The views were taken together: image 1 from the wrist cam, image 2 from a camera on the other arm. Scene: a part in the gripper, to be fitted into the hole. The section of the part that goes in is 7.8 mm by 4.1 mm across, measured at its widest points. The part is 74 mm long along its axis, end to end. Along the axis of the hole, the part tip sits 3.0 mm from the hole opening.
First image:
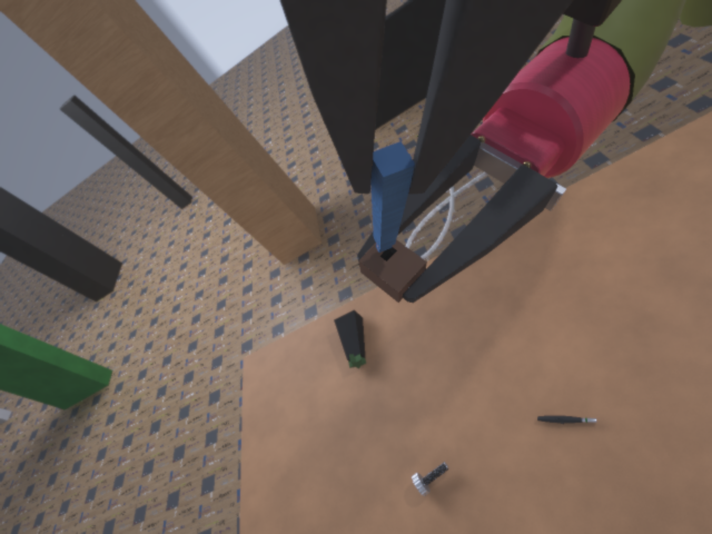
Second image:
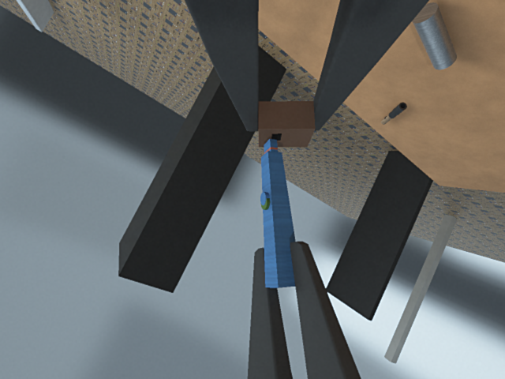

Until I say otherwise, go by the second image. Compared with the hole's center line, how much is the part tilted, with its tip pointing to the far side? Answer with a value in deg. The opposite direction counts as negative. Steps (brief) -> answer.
If it were straight, the part would be seen about 66° from end-on
It's seen about 65° from end-on
Its back end leans 66 - 65 = 1° to the near side, so its tip points to the far side
Answer: 1
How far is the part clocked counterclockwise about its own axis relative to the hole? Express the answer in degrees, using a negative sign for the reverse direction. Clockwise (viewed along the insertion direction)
-23
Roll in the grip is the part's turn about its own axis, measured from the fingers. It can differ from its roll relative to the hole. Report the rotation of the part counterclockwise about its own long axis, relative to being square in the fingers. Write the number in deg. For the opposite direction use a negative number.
24
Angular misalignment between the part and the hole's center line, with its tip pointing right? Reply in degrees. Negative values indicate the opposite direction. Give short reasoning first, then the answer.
Tip at [270, 142]
50 mm back along its center line: [278, 234]
If it were straight, that would be at [271, 235]
The difference has a component of 7.0 px right
At about 2.02 px/mm, that's 7.0 / 2.02 = 3.5 mm
Its back end leans asin(3.5 / 50) = 4° that way, so its tip points left
Answer: -4
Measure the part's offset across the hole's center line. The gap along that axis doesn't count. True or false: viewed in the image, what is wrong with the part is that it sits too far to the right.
False
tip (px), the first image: [383, 247]
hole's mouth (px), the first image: [388, 253]
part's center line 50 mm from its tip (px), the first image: [388, 195]
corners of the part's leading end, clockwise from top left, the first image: [375, 246], [388, 241], [391, 247], [378, 253]
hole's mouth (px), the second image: [276, 137]
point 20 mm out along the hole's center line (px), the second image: [277, 172]
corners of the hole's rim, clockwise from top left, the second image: [271, 133], [281, 133], [280, 140], [271, 140]
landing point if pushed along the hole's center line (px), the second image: [270, 137]
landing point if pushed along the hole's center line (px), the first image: [383, 249]
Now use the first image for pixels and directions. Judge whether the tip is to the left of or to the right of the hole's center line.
left
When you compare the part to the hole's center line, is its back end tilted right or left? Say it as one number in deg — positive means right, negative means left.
4
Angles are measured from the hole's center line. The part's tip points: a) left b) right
a
